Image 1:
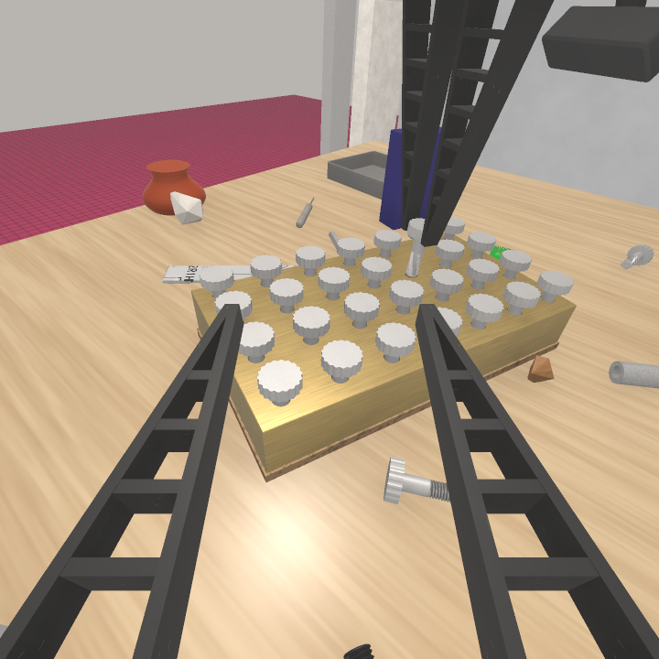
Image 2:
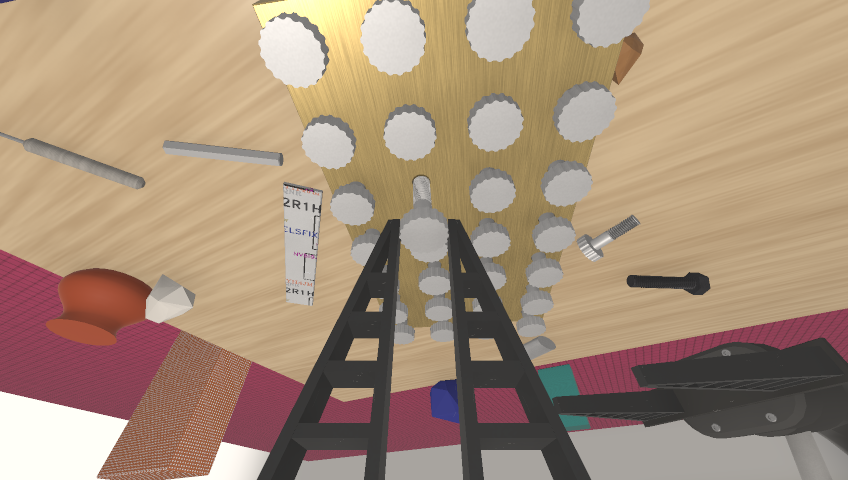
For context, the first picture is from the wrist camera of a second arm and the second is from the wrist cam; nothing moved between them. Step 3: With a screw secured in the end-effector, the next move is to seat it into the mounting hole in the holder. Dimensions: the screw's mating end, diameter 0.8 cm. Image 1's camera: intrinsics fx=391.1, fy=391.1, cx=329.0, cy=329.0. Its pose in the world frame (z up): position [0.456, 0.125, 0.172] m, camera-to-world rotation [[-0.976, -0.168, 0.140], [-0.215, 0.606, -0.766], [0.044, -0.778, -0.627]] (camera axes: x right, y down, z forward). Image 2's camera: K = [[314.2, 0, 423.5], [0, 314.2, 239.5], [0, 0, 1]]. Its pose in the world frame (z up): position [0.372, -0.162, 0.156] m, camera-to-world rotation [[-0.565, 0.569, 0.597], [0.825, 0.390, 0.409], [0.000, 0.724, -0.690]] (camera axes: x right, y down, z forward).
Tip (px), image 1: (411, 274)
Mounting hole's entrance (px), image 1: (411, 274)
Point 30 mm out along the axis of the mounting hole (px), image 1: (419, 233)
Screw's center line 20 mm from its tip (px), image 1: (418, 247)
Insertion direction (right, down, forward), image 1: [-0.04, 0.78, 0.63]
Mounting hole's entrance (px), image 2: (421, 182)
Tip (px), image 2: (421, 182)
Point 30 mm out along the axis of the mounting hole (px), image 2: (420, 226)
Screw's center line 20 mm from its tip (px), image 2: (422, 209)
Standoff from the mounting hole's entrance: 0 mm
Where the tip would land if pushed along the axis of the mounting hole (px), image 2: (421, 182)
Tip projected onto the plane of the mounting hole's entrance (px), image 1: (411, 274)
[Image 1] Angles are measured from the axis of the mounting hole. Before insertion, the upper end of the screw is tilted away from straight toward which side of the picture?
Right
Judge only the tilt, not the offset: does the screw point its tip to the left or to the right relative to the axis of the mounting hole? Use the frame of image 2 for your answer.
Left
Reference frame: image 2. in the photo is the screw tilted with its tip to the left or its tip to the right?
left
